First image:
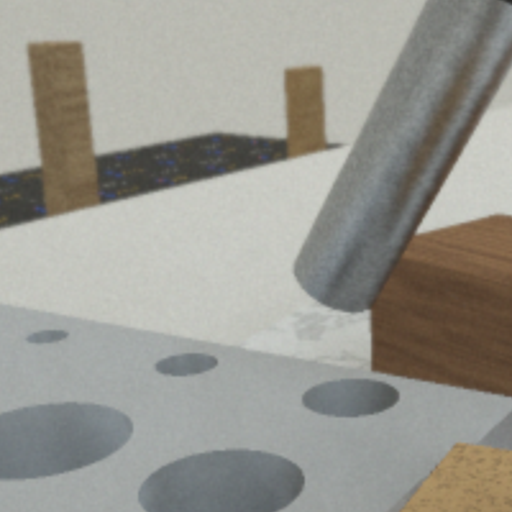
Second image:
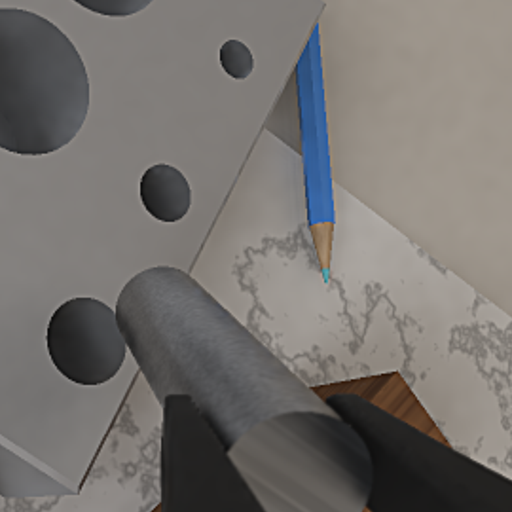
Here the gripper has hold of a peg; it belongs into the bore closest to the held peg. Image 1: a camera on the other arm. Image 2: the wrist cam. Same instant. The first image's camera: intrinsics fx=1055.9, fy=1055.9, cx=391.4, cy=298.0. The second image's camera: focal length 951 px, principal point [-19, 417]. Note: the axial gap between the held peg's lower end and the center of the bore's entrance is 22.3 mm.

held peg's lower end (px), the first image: [335, 281]
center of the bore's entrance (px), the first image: [350, 397]
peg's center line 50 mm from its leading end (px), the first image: [454, 62]
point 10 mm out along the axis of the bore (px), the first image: [349, 348]
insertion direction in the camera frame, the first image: [0.02, 0.95, 0.30]
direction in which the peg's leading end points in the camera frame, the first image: [-0.42, 0.72, 0.55]
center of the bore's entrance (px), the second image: [87, 341]
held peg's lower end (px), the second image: [160, 311]
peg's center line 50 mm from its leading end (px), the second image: [222, 392]
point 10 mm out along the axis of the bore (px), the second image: [109, 332]
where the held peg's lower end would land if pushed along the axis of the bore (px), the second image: [105, 331]
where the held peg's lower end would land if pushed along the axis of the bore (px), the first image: [339, 388]
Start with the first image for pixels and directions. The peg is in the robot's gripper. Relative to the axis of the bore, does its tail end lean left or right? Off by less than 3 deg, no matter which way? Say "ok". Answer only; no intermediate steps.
right
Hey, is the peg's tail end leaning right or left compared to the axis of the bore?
right
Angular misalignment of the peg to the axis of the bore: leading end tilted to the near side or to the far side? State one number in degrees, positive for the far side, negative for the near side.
22
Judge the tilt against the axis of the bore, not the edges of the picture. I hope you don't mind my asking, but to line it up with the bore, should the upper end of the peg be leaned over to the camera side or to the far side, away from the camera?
Far side
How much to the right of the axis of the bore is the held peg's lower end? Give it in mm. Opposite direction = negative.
-2.2
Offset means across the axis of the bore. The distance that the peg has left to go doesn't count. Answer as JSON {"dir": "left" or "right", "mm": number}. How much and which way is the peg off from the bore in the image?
{"dir": "left", "mm": 2.2}
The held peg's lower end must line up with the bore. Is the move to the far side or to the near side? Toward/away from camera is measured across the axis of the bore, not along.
near side
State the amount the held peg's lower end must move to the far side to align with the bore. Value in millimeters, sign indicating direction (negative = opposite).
-4.4
